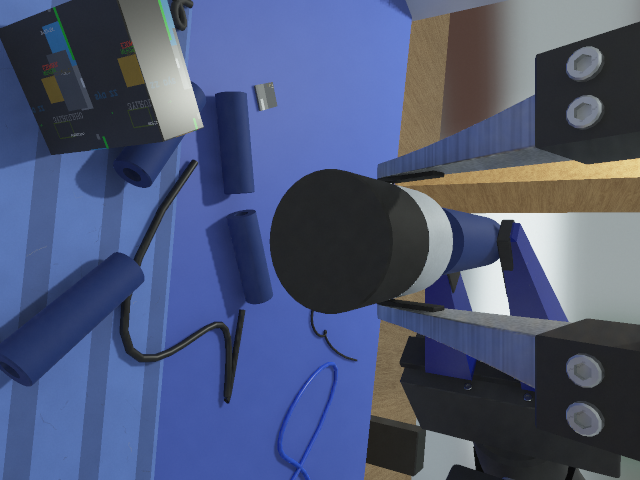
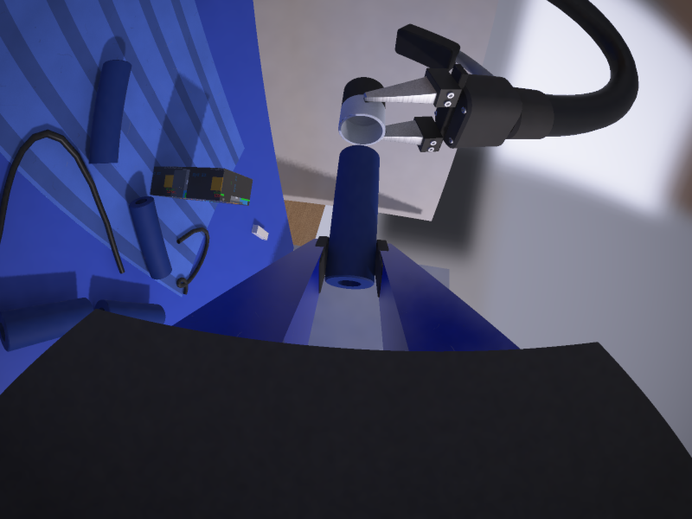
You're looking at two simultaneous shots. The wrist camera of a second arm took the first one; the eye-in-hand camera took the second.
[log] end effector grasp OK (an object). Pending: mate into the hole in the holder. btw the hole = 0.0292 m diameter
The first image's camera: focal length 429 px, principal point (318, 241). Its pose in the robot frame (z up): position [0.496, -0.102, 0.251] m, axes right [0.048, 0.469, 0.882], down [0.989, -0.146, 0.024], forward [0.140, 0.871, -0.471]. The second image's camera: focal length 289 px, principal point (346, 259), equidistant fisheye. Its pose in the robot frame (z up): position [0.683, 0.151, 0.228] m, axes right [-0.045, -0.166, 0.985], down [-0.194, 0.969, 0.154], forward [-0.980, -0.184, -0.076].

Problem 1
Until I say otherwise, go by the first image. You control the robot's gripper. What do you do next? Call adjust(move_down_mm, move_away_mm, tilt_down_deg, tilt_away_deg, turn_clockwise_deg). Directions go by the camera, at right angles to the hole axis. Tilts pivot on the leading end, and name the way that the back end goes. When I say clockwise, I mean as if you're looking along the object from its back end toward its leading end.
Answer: adjust(0.0, -0.2, 0, 0, 0)
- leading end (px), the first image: (427, 241)
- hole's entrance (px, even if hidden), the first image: (400, 241)
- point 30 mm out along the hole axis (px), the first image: (431, 241)
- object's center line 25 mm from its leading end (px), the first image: (447, 241)
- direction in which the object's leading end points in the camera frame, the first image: [-0.55, 0.00, -0.84]
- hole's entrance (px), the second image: (361, 130)
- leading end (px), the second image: (359, 158)
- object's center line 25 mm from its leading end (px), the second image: (356, 190)
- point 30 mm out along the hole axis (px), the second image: (359, 163)
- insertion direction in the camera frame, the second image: [0.08, -0.94, 0.33]
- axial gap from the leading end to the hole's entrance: 25.8 mm
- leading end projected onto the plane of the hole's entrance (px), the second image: (361, 130)
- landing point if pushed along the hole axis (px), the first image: (399, 241)
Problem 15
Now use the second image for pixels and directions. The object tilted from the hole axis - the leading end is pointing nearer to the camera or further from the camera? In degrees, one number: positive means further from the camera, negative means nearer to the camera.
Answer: 0
